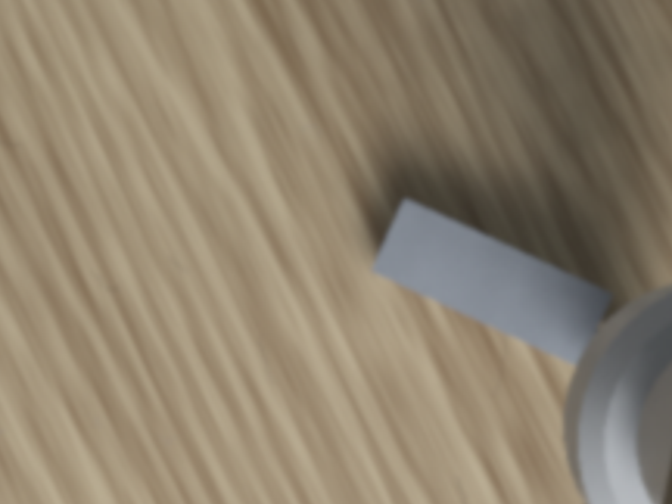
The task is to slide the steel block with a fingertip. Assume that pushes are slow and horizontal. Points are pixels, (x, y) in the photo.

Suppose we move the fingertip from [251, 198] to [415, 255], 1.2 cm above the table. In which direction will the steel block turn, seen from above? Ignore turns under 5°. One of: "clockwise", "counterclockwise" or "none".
none
